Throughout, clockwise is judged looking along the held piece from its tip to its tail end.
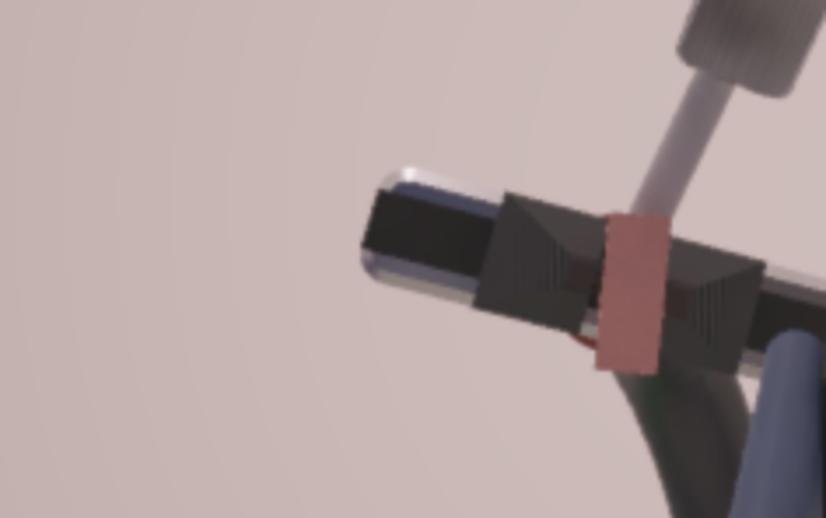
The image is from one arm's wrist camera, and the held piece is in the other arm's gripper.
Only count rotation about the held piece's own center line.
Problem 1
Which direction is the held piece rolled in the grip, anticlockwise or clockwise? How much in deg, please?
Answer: Anticlockwise, 10°
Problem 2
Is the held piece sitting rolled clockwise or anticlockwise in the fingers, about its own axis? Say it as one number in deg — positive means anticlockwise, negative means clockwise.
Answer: 10
